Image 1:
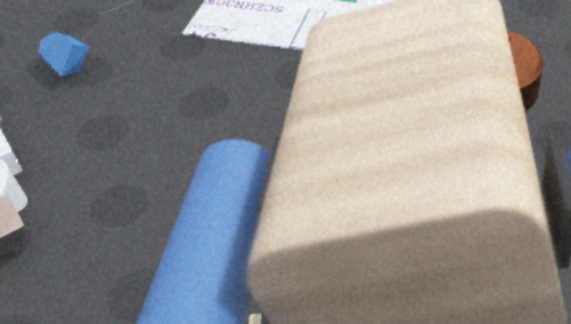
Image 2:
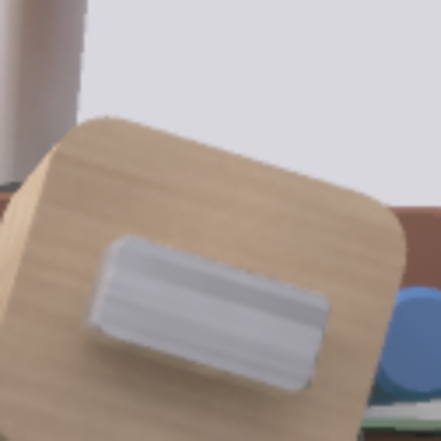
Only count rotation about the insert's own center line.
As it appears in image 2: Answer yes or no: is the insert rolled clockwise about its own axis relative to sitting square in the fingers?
Yes

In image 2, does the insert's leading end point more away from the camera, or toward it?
Toward
